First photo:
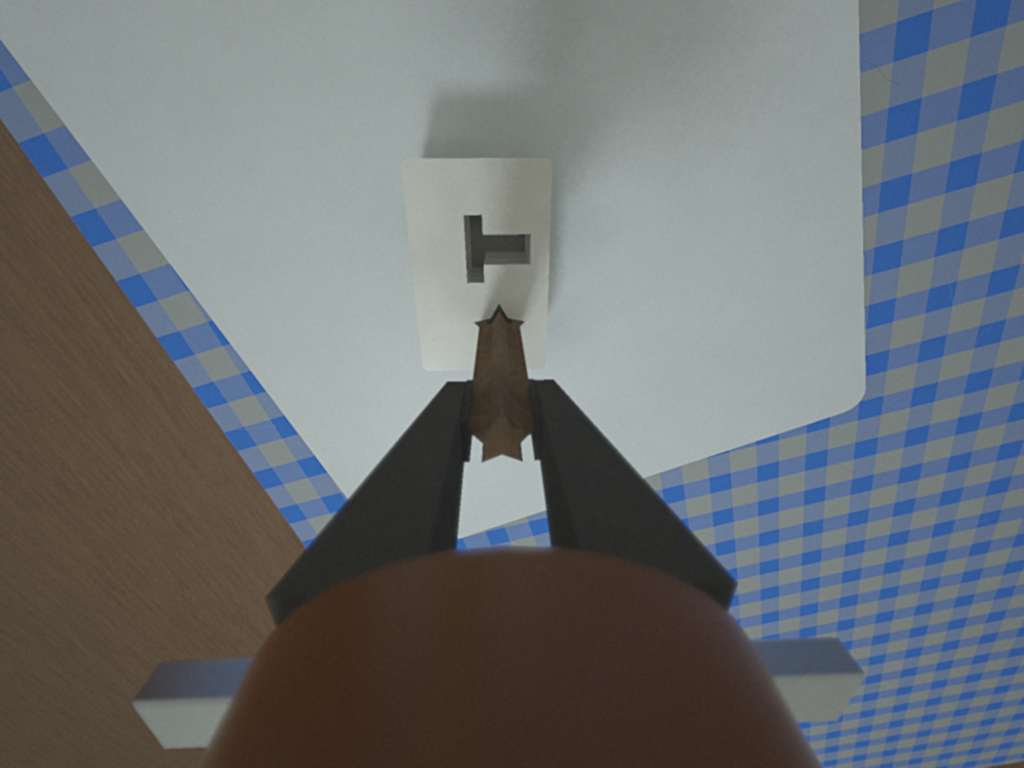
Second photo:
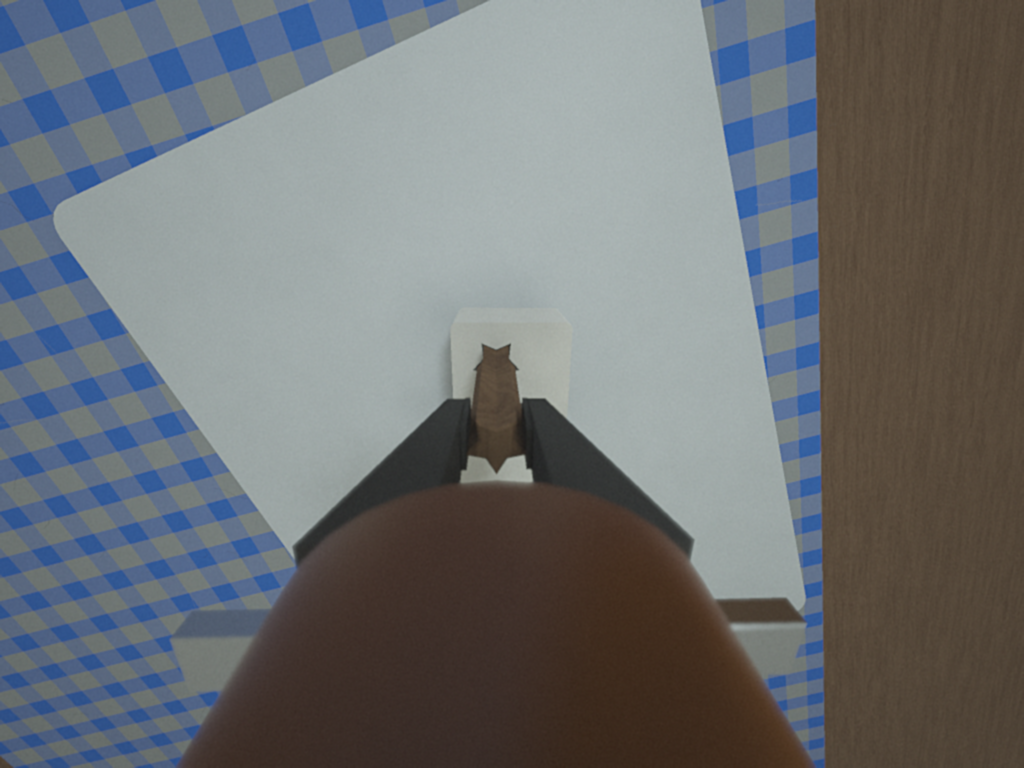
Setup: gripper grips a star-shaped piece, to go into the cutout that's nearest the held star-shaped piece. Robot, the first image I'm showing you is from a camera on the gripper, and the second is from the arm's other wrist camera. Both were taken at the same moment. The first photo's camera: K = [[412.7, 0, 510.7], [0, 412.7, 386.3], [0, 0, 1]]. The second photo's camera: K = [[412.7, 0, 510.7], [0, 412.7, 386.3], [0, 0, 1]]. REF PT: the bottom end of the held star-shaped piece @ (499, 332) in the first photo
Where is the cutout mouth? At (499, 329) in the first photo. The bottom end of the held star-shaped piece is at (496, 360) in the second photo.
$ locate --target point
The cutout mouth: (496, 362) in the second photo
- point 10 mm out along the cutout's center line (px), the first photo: (499, 336)
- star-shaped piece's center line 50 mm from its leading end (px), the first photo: (500, 372)
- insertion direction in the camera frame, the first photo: [-0.03, -0.44, 0.90]
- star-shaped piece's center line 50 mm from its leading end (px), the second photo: (496, 392)
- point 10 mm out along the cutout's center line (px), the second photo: (496, 368)
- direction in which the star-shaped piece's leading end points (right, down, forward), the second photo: [-0.04, -0.34, 0.94]
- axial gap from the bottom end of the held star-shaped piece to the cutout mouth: 0.2 mm
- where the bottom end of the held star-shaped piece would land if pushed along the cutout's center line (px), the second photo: (496, 360)
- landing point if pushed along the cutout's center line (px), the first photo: (499, 332)

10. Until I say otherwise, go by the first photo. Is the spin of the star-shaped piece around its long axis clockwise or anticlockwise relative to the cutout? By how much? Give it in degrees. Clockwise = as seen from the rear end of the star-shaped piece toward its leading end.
0°

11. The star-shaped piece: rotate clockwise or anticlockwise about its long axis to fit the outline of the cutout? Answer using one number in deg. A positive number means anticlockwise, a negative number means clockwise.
0

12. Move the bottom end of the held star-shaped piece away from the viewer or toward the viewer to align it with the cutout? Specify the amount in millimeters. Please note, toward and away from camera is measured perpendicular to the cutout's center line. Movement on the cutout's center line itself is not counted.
toward, 1.2 mm

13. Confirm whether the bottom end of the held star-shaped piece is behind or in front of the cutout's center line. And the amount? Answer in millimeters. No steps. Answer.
behind, 1.2 mm
